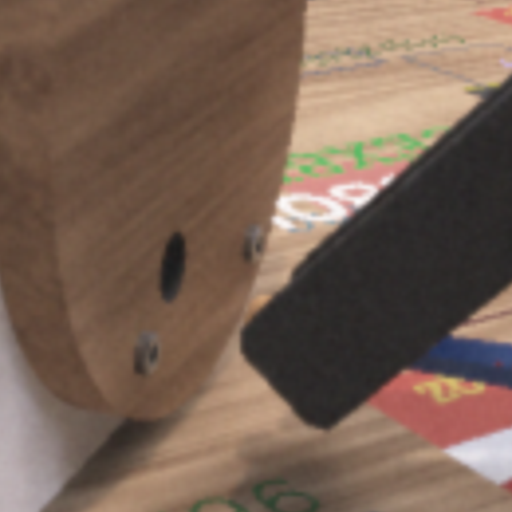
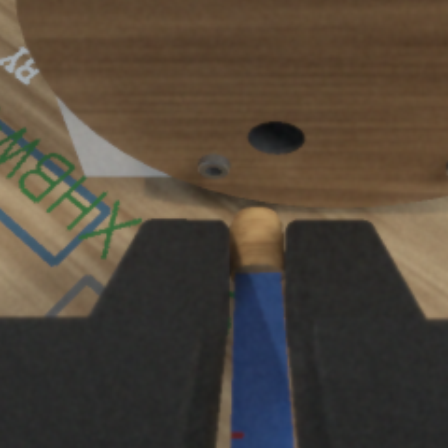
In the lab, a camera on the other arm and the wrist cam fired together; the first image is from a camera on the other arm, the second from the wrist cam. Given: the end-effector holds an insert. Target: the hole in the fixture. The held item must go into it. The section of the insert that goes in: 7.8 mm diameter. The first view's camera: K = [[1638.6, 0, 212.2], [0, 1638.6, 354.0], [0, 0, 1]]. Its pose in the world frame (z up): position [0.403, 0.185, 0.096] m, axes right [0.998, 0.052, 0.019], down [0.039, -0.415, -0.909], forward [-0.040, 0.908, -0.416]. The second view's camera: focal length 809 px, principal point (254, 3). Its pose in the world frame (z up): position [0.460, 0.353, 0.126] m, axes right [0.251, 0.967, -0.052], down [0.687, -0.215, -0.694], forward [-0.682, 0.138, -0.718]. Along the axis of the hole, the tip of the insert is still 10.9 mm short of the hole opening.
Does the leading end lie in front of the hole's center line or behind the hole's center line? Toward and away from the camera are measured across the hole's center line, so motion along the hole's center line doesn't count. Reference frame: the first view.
In front

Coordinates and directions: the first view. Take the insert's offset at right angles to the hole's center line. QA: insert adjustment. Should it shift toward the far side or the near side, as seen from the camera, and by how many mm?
Far side, 0.8 mm

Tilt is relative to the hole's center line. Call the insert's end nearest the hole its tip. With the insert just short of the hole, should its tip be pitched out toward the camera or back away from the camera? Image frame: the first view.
Back away from the camera

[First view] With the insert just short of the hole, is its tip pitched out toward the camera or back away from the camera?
Out toward the camera

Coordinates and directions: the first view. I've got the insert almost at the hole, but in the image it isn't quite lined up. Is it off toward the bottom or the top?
bottom

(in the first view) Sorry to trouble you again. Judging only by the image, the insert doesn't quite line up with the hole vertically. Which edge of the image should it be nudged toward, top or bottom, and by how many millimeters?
Top, 5.4 mm
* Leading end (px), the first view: (249, 325)
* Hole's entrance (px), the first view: (173, 267)
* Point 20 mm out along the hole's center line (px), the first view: (332, 291)
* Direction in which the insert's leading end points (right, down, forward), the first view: [-0.96, -0.15, 0.24]
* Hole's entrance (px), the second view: (276, 138)
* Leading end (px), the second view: (256, 217)
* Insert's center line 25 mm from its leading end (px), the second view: (260, 397)
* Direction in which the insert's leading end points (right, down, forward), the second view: [-0.02, -0.73, 0.68]
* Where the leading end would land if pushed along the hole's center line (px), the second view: (258, 155)
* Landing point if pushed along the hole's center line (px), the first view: (164, 311)

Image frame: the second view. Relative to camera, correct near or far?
Near
